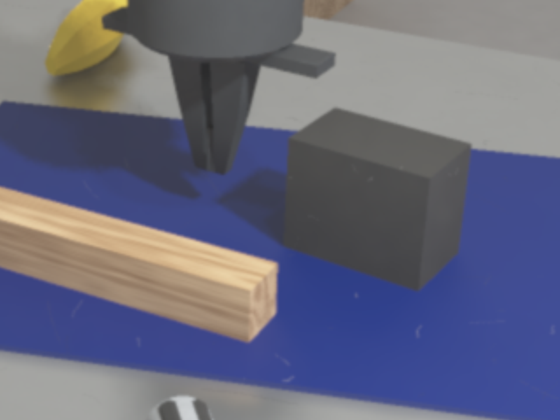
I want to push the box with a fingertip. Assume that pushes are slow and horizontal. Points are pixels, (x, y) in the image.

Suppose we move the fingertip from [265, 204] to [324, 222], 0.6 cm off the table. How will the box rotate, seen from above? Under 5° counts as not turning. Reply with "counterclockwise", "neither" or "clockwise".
neither
